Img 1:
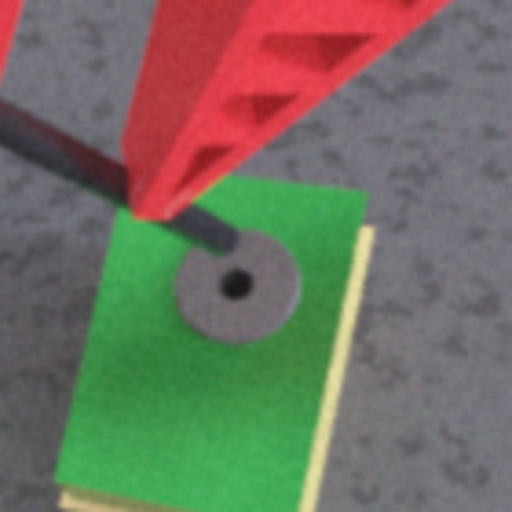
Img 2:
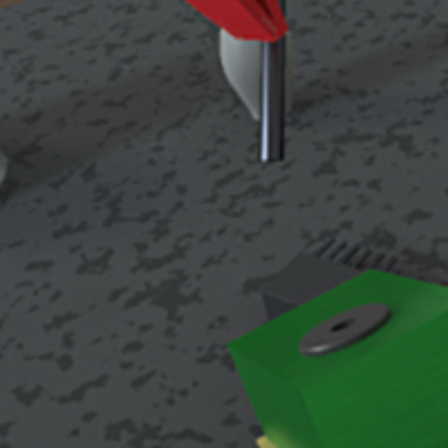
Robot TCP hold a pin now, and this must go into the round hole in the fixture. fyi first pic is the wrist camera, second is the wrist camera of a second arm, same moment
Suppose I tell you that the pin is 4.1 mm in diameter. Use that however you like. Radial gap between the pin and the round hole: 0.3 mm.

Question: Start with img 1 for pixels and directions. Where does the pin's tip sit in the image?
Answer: [223, 240]
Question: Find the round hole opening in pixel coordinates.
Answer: [236, 284]
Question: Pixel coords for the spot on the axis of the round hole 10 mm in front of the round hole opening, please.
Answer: [234, 263]
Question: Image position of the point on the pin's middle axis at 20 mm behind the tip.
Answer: [130, 190]
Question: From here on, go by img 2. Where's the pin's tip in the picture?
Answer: [271, 160]
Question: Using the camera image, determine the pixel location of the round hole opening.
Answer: [343, 325]
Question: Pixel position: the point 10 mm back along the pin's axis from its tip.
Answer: [272, 101]
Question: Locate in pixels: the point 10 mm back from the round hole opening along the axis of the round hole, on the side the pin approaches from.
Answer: [320, 269]
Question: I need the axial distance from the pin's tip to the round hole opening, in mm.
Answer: 29.5
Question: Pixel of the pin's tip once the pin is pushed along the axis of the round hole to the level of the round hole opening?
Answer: [337, 322]
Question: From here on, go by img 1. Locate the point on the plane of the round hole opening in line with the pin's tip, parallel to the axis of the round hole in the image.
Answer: [230, 306]
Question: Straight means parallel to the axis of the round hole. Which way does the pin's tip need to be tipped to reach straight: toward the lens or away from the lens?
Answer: Away from the lens, by 3°.
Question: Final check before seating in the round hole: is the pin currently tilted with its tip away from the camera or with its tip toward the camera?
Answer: It is tilted with its tip 3° toward the camera.
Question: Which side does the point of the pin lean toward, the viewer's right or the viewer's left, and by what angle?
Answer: The viewer's right, 25°
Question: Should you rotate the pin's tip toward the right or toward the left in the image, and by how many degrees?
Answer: Toward the left, 25°
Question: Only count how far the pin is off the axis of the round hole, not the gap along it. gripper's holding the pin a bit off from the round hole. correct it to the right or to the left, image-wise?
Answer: to the right
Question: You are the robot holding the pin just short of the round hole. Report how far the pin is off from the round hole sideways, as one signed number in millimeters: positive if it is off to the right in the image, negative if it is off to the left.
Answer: -1.0 mm
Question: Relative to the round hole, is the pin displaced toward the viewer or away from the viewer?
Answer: Toward the viewer
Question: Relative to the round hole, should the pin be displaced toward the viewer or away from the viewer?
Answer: Away from the viewer
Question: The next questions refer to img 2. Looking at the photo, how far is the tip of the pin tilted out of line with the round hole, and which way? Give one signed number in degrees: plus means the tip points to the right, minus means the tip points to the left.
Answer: -23°
